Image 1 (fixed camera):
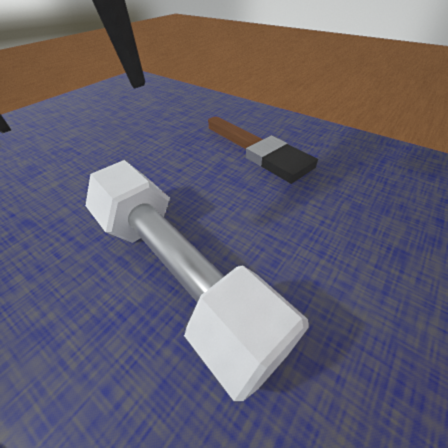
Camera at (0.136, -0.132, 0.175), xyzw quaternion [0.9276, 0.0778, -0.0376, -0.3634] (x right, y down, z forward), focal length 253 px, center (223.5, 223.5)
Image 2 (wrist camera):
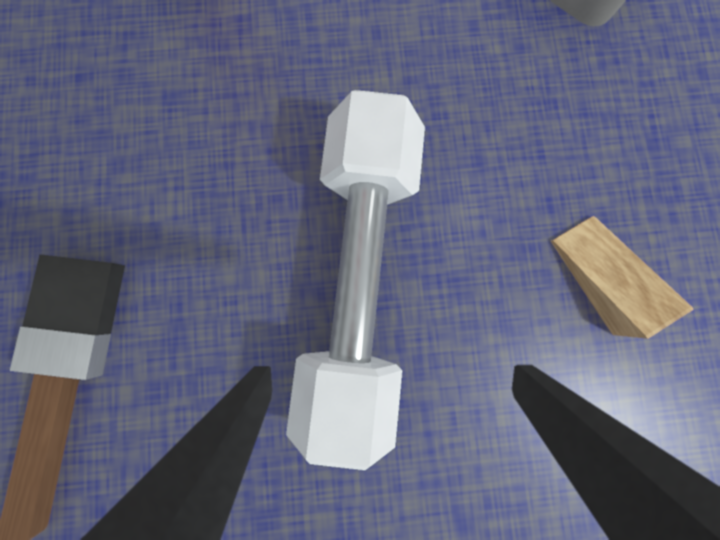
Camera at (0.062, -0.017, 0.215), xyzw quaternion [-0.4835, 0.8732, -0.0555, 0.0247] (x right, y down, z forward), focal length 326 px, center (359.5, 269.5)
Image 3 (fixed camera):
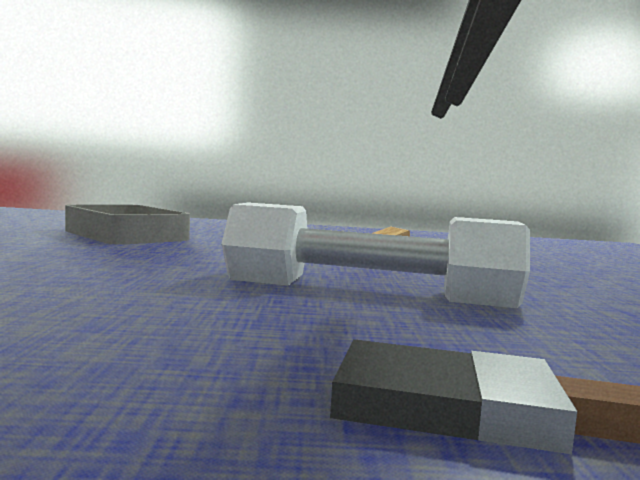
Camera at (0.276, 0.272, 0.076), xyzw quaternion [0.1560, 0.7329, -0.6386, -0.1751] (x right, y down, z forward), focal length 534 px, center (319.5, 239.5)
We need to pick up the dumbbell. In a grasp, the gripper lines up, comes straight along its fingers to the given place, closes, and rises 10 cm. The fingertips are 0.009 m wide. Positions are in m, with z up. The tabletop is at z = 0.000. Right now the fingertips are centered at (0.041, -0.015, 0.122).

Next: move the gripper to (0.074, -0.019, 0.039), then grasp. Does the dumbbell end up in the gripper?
No

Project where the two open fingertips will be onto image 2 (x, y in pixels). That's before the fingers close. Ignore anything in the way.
(287, 289) and (411, 288)

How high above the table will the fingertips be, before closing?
0.039 m

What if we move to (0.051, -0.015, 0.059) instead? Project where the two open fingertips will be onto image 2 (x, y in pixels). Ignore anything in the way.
(295, 332) and (437, 331)

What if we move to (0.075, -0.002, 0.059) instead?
(244, 303) and (385, 303)
